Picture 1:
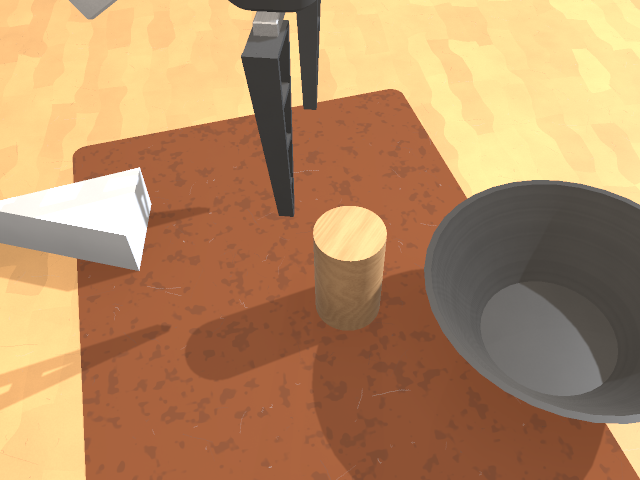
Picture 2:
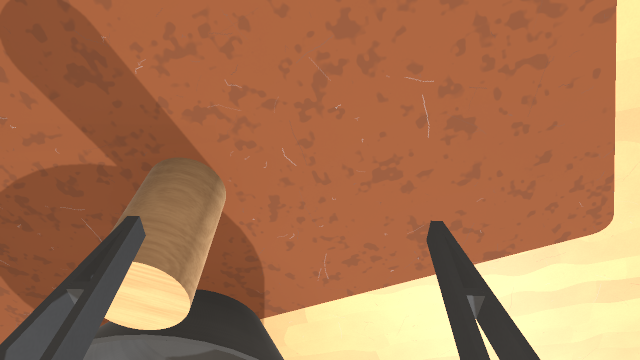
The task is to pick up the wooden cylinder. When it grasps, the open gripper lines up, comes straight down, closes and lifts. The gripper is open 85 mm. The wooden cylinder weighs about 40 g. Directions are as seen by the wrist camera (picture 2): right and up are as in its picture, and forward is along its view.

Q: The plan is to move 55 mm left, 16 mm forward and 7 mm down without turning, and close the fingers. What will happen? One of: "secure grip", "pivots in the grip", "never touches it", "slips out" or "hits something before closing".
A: slips out
